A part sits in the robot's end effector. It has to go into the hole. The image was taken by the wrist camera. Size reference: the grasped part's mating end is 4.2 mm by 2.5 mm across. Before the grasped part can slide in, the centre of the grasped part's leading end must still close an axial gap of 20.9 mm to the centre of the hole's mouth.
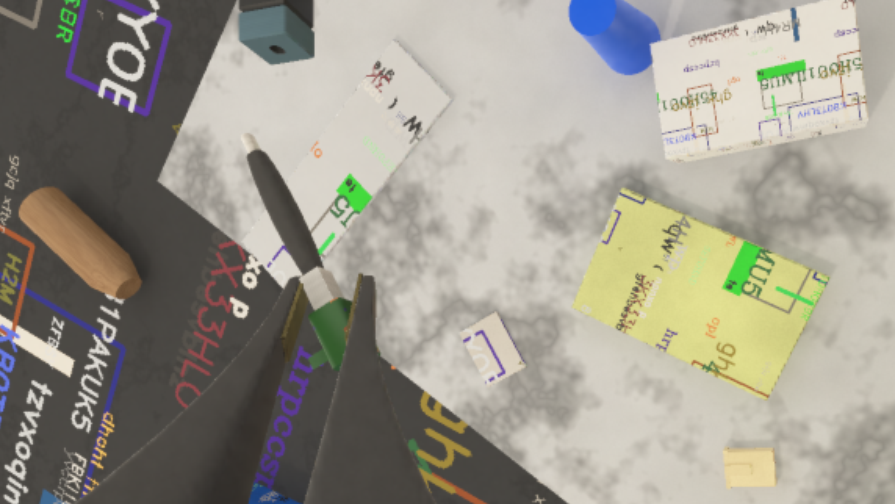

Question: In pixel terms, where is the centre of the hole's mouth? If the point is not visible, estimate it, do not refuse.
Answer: [277, 49]

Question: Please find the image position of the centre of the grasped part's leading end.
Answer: [247, 137]

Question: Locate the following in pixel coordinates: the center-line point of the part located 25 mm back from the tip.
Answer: [289, 222]

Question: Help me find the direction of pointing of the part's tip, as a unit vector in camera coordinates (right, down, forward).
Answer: [-0.47, -0.85, 0.23]

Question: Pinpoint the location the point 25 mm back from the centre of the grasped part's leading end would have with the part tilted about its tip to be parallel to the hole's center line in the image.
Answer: [248, 238]

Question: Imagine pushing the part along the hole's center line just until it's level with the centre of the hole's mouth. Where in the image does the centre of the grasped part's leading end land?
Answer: [247, 54]

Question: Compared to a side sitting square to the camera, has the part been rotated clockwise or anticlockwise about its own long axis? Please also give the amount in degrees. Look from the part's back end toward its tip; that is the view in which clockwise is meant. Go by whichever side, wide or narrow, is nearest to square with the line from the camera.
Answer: Unclear from this view: probably between 4° anticlockwise and 44° anticlockwise. A closer look or another angle would help.

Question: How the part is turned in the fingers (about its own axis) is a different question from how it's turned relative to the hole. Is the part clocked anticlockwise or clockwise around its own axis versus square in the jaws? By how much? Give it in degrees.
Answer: Can't tell exactly from this view: probably between 6° clockwise and 34° anticlockwise. A closer look or another angle would help.

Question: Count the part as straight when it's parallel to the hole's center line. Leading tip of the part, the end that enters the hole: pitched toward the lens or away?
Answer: Away

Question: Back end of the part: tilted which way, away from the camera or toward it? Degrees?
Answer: Toward the camera, 16°

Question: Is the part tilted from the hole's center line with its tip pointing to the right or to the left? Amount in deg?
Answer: 22° left

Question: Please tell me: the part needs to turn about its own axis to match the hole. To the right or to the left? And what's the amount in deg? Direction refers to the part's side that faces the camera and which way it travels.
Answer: Hard to tell from this view: probably between 8° left and 33° right. I'd look again from closer, or from another side.

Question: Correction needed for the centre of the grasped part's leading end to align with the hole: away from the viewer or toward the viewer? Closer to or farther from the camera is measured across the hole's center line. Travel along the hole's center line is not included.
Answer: Toward

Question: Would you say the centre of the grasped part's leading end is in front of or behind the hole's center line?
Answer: Behind
